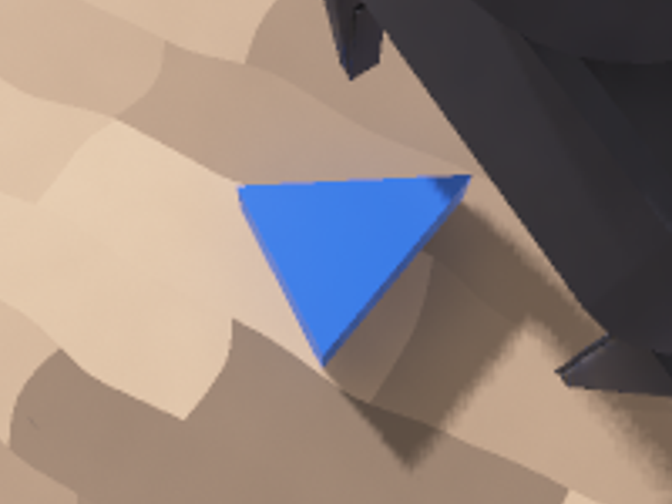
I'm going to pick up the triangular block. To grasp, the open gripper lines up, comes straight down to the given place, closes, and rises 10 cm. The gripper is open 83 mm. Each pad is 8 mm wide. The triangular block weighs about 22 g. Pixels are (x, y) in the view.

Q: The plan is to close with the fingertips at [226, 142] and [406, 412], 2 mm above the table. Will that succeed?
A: Yes.
